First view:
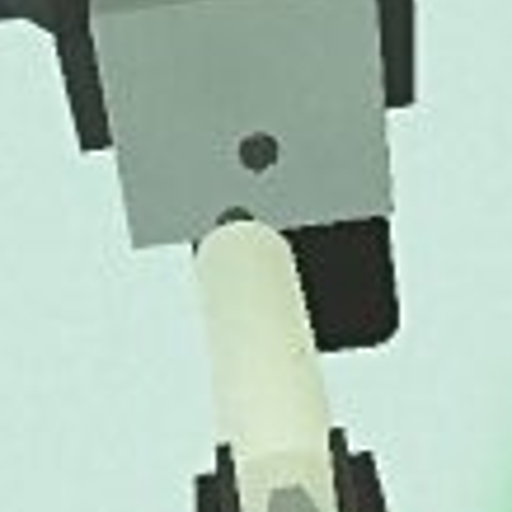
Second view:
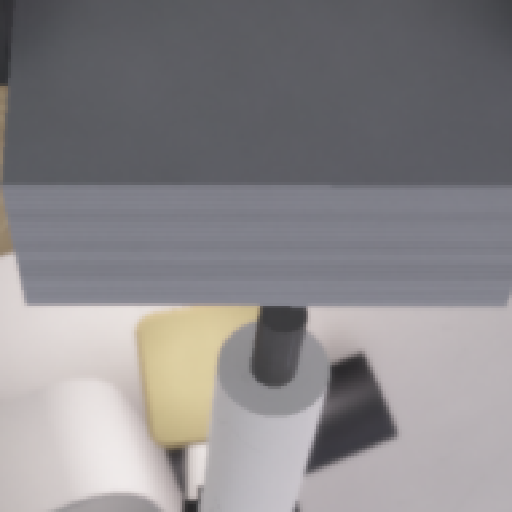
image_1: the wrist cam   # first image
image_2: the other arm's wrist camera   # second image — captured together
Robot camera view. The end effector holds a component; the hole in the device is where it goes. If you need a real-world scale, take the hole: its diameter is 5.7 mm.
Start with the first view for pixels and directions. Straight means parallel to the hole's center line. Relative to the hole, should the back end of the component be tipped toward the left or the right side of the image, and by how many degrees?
Toward the left side, 2 degrees
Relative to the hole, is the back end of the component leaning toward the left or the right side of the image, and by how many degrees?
Toward the right side, 2 degrees
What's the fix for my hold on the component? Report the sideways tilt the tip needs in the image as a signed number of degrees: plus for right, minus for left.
2°
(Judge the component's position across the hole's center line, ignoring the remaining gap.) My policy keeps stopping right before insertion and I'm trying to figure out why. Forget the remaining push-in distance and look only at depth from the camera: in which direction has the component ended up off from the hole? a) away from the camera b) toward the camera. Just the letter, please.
b
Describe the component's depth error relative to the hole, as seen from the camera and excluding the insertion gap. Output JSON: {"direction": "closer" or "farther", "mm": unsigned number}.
{"direction": "closer", "mm": 1.0}
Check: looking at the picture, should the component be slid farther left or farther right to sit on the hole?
Farther right
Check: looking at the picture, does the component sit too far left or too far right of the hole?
Too far left
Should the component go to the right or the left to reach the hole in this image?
The right
